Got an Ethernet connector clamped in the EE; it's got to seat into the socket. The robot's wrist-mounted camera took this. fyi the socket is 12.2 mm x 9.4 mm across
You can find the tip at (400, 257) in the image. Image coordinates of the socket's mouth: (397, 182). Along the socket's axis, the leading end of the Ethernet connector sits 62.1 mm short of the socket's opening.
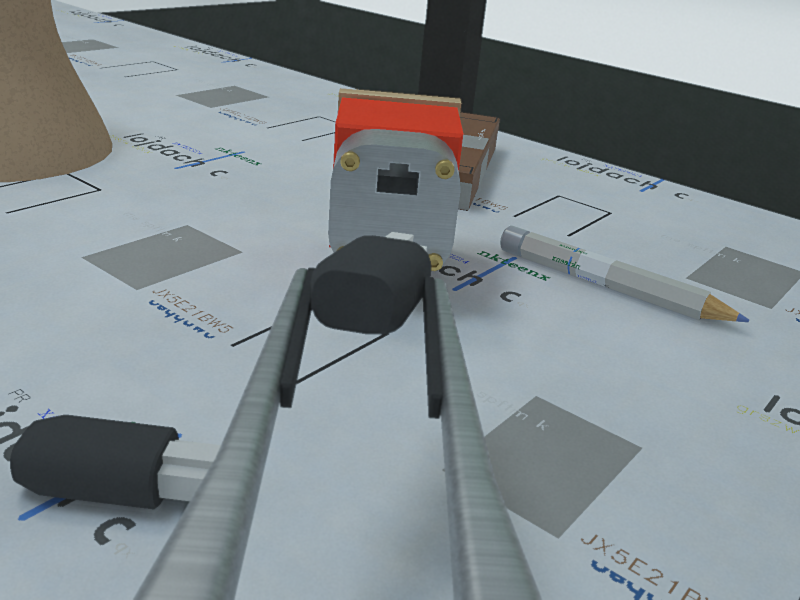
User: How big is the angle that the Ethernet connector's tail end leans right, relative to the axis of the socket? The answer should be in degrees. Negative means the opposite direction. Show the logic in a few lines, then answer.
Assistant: Tip at (400, 257)
30 mm back along its center line: (372, 283)
If it were straight, that would be at (400, 322)
The difference has a component of 28.0 px left
At about 5.19 px/mm, that's 28.0 / 5.19 = 5.4 mm
Its tail end leans asin(5.4 / 30) = 10° that way, so its tip points right
So: -10

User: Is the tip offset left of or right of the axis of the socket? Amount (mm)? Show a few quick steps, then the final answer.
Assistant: Tip at (400, 257), socket at (397, 182)
Gap along the axis ≈ 62.1 mm
Pushed straight in, it lands at (400, 167)
Its miss has a component of 2.9 px right
Scale that way ≈ 3.36 px/mm
Offset = 2.9 / 3.36 = 0.9 mm
So: right, 0.9 mm

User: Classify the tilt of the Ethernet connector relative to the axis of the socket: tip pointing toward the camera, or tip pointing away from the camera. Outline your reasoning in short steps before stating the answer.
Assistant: Tip at (400, 257)
30 mm back along its center line: (372, 283)
If it were straight, that would be at (400, 322)
The difference has a component of 35.1 px toward the camera
At about 4.56 px/mm, that's 35.1 / 4.56 = 7.7 mm
Its tail end leans asin(7.7 / 30) = 15° that way, so its tip points away from the camera
So: away

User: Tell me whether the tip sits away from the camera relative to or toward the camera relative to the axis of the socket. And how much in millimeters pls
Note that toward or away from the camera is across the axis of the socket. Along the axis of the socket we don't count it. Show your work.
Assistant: Tip at (400, 257), socket at (397, 182)
Gap along the axis ≈ 62.1 mm
Pushed straight in, it lands at (400, 167)
Its miss has a component of 14.3 px toward the camera
Scale that way ≈ 3.21 px/mm
Offset = 14.3 / 3.21 = 4.5 mm
So: toward, 4.5 mm

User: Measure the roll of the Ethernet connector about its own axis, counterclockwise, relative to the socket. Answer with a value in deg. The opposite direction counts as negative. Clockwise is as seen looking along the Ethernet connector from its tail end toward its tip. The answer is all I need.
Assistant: 0
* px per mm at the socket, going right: 3.3
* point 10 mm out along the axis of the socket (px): (397, 194)
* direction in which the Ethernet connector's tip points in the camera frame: [0.18, -0.22, 0.96]
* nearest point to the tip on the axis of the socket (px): (396, 274)
